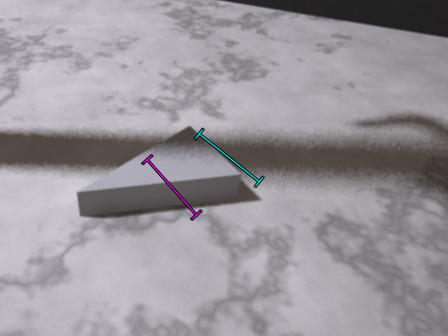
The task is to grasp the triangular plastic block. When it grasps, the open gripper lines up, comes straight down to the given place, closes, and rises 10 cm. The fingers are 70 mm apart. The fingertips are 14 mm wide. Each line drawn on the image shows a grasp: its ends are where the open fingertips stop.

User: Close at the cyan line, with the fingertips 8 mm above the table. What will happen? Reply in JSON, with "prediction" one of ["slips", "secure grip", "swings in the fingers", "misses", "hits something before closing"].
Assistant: {"prediction": "misses"}
